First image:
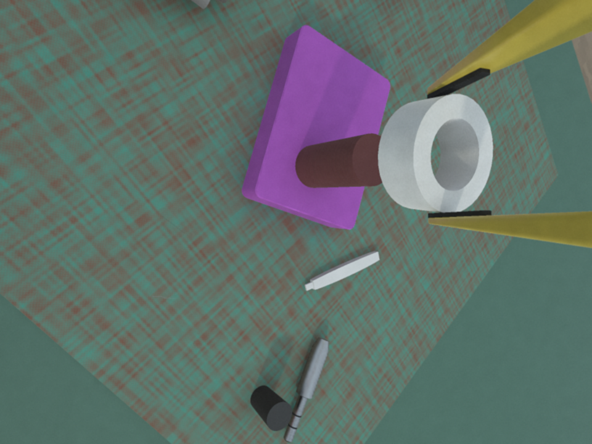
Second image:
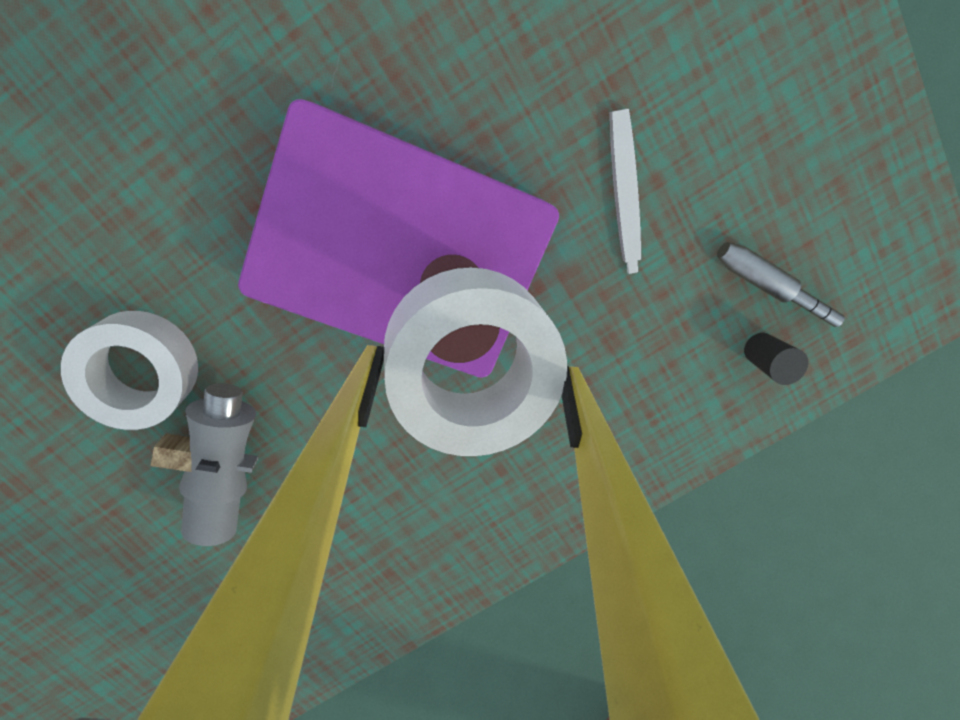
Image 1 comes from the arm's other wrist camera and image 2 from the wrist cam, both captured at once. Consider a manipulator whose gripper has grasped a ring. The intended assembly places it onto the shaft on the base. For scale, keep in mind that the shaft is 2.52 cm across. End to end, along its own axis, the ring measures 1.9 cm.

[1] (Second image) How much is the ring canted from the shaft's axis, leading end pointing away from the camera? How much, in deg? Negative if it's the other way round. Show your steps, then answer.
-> Leading end at (467,348)
10 mm back along its center line: (472,362)
If it were straight, that would be at (470,361)
The difference has a component of 2.2 px farther from the camera
At about 3.65 px/mm, that's 2.2 / 3.65 = 0.6 mm
Its back end leans asin(0.6 / 10) = 3° that way, so its leading end points closer to the camera
Answer: -3
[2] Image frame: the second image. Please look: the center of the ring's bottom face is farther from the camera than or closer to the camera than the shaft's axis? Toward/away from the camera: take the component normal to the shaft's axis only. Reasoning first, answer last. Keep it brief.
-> The second image: leading end at (467,348), shaft at (460,325)
The first image: leading end at (418,156), shaft at (372,159)
Let g be the gap along the axis, d the offset away from the second image's camera, and s the offset to the right in the second image
s ≈ 0.8 mm
In the second image it looks 6.5 mm out along the axis: 0.3 g + 0.95 d - 0.01 s = 6.5
In the first image it looks 18.9 mm out along the axis: 0.68 g - 0.72 d + 0.09 s = 18.9
Solving: g = 26.2 mm, d = -1.4 mm
Answer: closer
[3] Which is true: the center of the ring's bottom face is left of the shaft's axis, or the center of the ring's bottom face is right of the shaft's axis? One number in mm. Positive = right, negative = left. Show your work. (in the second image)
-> Leading end at (467,348), shaft at (460,325)
Gap along the axis ≈ 26.0 mm
Pushed straight on, it lands at (461,320)
Its miss has a component of 2.5 px right
Scale that way ≈ 3.22 px/mm
Offset = 2.5 / 3.22 = 0.8 mm
Answer: +0.8
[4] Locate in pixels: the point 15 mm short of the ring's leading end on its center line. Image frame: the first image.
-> (447,155)
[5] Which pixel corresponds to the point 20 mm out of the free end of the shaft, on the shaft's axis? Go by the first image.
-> (404,156)
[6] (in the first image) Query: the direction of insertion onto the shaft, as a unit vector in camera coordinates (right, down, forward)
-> [-0.52, -0.06, 0.85]
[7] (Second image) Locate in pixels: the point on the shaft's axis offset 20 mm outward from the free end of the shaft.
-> (464,346)
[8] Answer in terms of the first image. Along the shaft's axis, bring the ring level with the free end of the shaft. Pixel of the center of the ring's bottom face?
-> (375,160)
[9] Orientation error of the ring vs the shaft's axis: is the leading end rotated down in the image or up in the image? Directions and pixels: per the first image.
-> up
